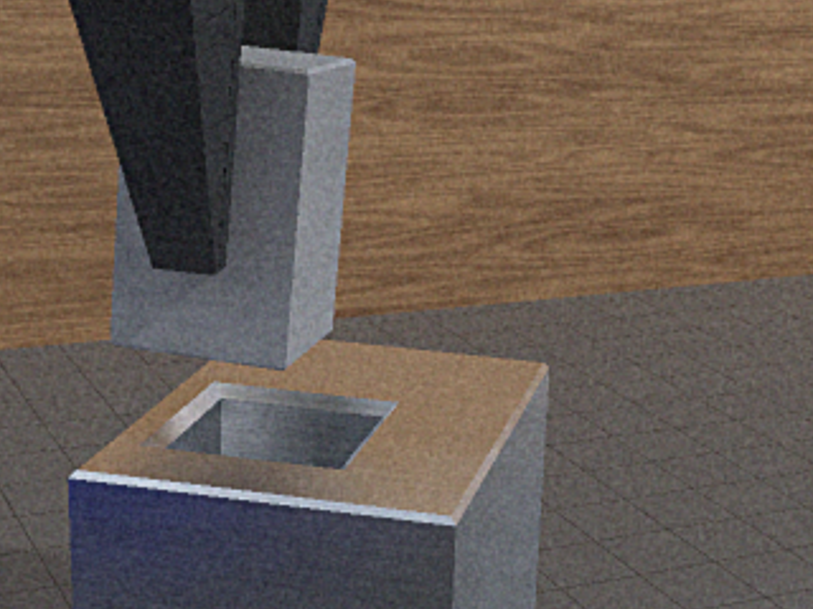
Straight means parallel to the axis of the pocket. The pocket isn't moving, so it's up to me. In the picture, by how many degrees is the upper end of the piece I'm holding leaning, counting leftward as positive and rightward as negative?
-4.1°
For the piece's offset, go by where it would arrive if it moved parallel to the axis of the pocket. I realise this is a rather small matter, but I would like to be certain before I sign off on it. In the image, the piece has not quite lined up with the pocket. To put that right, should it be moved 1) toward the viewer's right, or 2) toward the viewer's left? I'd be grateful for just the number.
1
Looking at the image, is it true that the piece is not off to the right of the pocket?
Yes
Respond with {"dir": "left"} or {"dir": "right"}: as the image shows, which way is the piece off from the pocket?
{"dir": "left"}
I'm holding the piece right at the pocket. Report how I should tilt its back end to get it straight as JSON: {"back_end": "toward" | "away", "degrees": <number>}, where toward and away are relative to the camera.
{"back_end": "toward", "degrees": 2.8}
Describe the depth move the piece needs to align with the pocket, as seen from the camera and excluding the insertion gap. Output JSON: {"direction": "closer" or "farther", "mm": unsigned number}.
{"direction": "closer", "mm": 3}
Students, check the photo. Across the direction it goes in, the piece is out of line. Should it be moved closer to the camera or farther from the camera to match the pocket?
Closer
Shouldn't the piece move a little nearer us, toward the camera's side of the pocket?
Yes
